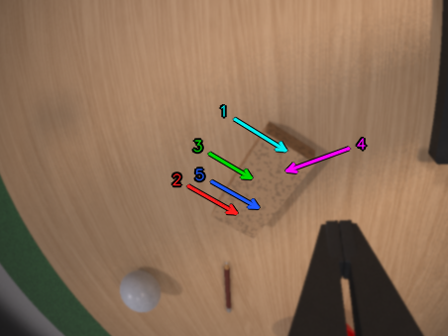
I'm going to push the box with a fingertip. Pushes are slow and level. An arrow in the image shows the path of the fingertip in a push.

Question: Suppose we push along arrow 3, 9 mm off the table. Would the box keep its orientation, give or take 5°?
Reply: Yes
